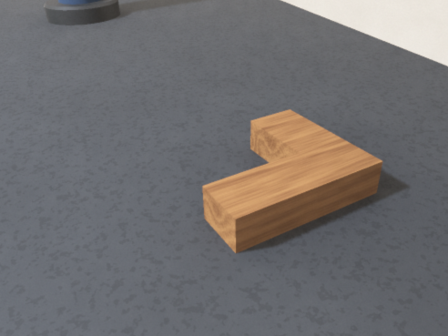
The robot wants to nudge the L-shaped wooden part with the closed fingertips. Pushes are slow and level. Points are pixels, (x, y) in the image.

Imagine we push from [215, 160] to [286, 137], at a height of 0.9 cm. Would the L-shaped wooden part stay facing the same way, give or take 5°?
No.
